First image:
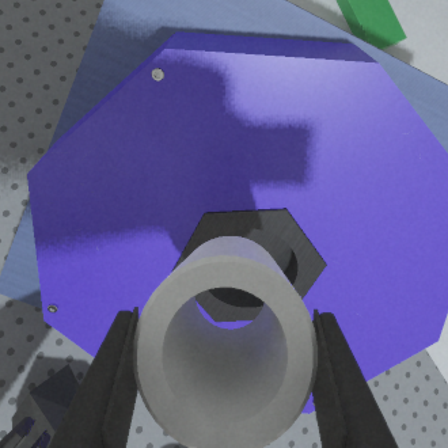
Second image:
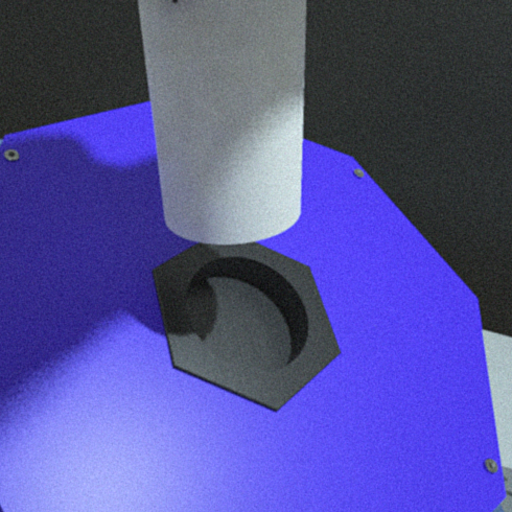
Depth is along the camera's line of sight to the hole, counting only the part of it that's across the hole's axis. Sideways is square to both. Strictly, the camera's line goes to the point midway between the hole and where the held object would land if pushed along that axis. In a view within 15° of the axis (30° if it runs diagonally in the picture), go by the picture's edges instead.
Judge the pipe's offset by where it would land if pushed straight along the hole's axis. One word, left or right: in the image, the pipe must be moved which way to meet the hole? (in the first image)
right
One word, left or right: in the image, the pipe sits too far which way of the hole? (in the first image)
left
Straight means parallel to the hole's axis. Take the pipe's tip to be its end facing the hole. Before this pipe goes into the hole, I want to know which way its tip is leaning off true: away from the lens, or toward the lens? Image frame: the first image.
Away from the lens
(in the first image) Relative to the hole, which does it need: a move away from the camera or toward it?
away
